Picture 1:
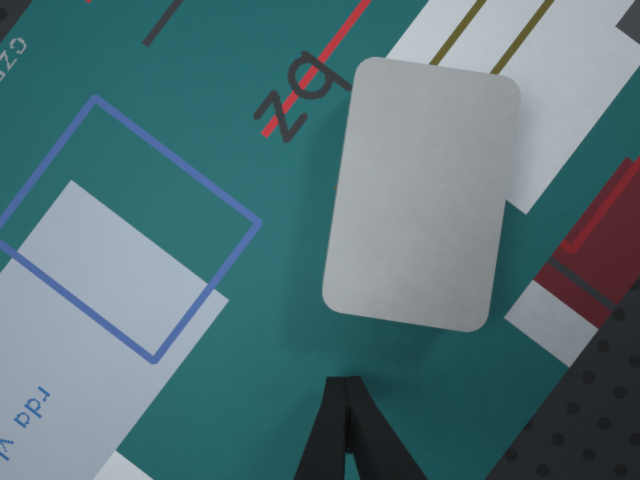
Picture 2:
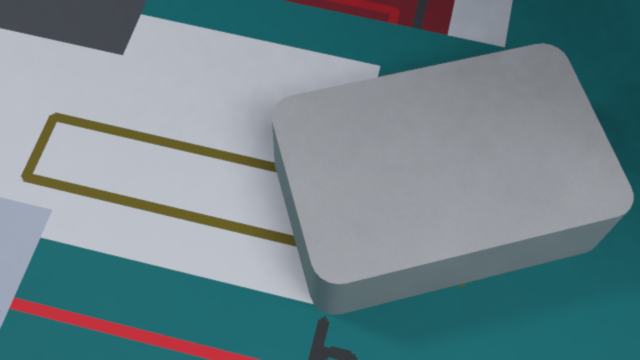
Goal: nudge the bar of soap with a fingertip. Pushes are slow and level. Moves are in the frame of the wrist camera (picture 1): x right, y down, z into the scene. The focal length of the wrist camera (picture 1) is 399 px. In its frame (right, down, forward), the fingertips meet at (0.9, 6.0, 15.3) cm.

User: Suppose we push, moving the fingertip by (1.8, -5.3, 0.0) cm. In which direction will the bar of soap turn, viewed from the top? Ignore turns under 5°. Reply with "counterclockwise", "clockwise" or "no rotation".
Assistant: no rotation
